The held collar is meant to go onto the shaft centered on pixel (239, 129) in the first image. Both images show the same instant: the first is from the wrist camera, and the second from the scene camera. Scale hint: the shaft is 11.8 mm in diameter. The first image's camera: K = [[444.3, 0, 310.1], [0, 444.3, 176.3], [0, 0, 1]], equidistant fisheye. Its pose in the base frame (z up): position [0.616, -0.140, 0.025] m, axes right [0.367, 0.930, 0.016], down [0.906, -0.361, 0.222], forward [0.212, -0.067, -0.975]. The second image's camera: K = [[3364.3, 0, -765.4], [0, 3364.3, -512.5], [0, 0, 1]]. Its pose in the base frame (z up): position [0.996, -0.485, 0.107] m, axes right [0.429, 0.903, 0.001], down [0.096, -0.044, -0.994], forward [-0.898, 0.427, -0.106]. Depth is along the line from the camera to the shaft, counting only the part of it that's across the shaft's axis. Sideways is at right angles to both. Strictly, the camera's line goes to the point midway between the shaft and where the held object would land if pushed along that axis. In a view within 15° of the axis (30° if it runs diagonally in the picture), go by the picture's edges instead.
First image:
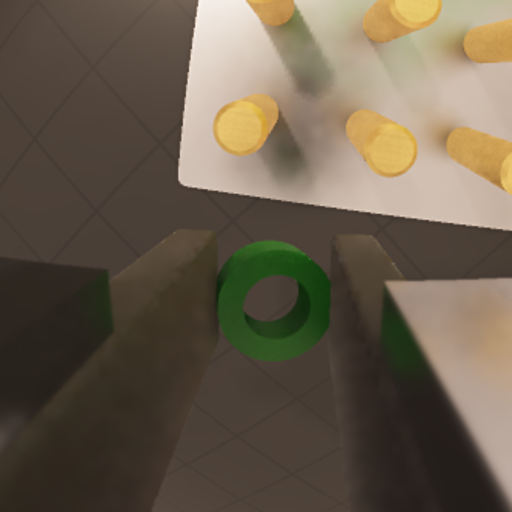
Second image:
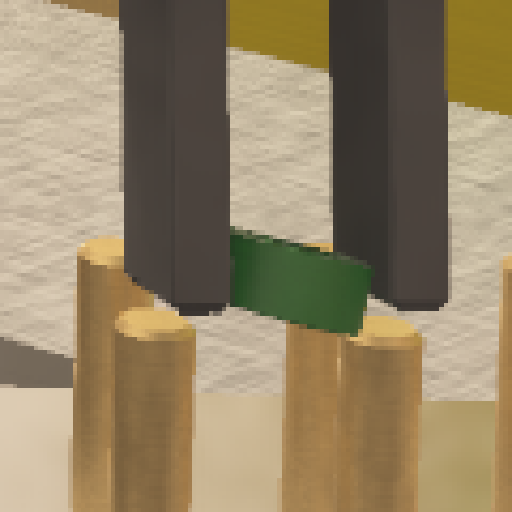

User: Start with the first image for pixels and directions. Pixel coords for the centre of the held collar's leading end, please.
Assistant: (268, 292)

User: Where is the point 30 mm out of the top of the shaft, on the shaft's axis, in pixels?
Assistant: (209, 153)

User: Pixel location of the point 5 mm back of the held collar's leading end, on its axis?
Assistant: (272, 300)

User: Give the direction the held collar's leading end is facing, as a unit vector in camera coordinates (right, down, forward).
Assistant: [-0.26, -0.04, 0.96]

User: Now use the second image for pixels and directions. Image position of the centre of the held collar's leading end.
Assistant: (278, 314)

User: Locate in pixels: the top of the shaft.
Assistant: (155, 319)

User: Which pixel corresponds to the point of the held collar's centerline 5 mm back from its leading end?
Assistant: (286, 278)

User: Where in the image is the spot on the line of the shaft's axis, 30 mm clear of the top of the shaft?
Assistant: (161, 120)

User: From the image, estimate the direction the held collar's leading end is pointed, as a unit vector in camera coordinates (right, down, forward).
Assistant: [-0.23, 0.97, -0.09]

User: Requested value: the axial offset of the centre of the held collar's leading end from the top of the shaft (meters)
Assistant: 0.012

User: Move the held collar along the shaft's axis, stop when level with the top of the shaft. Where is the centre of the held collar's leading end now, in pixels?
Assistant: (276, 398)

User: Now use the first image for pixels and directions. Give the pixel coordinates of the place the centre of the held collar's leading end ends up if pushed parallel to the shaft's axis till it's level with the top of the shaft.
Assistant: (272, 268)

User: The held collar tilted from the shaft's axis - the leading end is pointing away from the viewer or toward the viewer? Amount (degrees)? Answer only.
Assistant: 15° away

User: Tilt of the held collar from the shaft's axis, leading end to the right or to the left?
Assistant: Left

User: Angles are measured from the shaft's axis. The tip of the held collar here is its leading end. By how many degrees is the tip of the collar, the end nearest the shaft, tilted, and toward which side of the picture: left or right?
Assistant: 10° to the left

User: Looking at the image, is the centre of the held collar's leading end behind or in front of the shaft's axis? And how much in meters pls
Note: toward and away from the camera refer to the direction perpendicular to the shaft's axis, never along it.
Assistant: 0.027 m behind

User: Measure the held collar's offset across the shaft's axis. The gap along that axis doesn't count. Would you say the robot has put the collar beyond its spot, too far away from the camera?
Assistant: Yes

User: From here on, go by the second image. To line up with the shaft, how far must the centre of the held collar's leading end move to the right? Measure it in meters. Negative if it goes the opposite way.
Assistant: -0.017

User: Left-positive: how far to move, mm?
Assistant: 17 mm
